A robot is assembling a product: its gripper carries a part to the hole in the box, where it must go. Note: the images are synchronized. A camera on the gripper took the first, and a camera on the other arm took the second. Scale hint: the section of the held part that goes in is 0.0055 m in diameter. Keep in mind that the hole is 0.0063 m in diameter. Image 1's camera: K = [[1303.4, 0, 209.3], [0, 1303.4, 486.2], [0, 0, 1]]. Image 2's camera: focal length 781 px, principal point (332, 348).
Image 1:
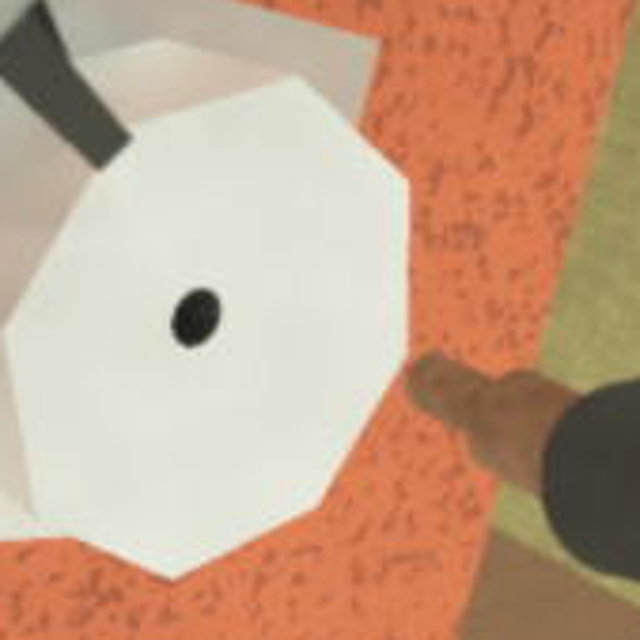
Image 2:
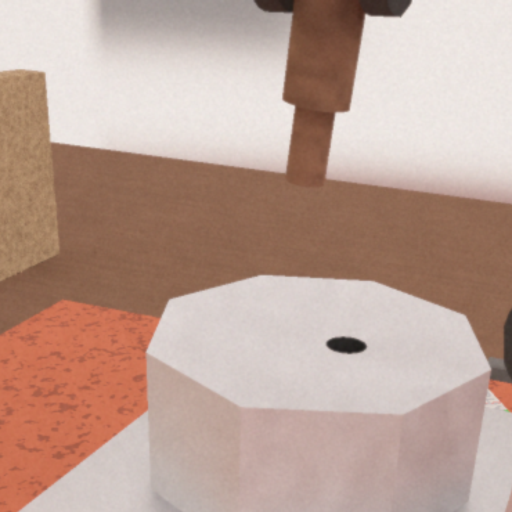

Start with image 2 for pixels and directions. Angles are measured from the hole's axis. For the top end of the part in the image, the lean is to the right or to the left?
right

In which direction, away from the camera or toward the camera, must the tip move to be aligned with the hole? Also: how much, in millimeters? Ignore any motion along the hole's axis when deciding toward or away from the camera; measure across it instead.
toward, 0.3 mm

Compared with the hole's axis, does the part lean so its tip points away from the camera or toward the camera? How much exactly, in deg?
away, 2.6°

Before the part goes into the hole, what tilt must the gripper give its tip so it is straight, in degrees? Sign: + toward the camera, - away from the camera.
+2.6°
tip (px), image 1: (426, 379)
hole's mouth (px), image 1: (196, 317)
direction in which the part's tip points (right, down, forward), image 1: [-0.52, -0.38, 0.76]
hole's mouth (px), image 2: (346, 345)
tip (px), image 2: (304, 181)
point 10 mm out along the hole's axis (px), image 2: (351, 282)
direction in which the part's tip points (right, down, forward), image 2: [-0.16, 0.88, 0.45]
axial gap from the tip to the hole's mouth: 24.3 mm
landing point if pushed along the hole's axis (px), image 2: (296, 340)
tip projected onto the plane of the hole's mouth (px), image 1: (257, 299)
